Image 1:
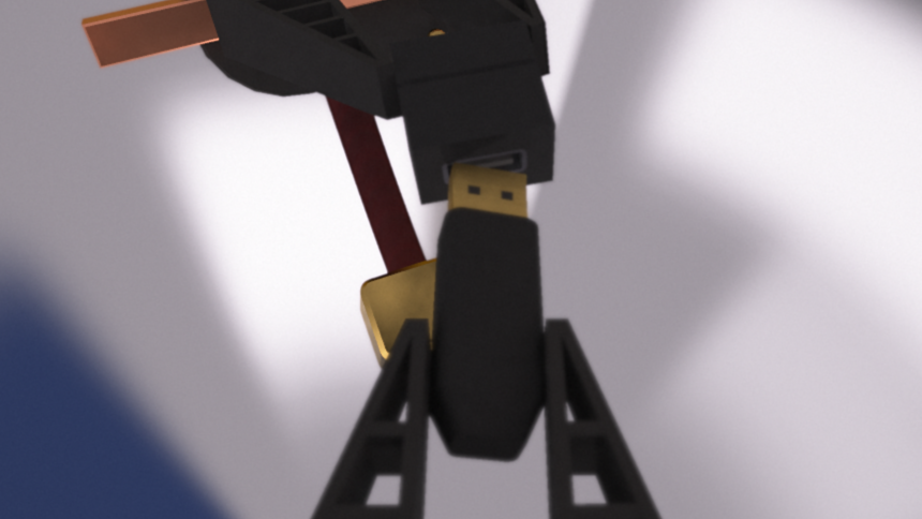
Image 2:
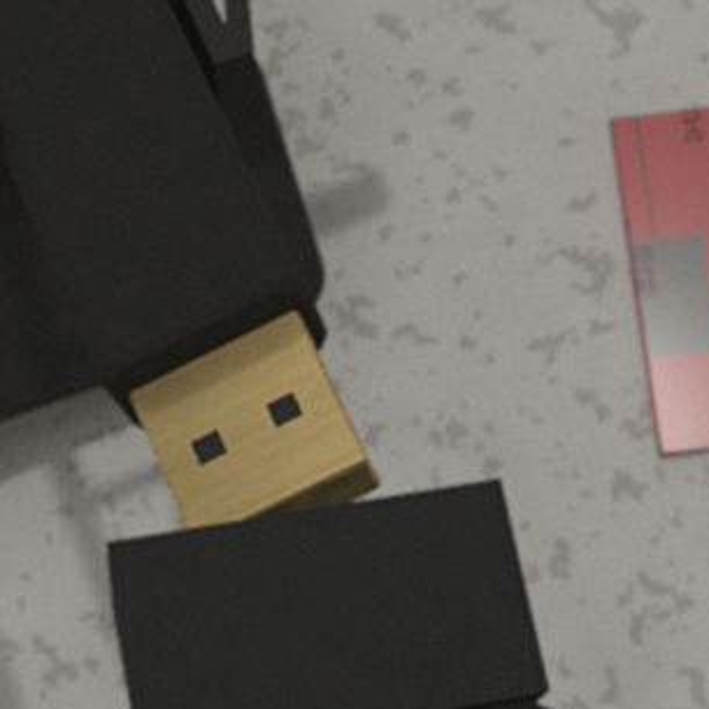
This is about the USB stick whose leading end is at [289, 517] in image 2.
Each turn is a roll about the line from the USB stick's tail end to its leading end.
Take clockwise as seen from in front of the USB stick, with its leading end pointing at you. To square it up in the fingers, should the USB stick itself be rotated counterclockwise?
no
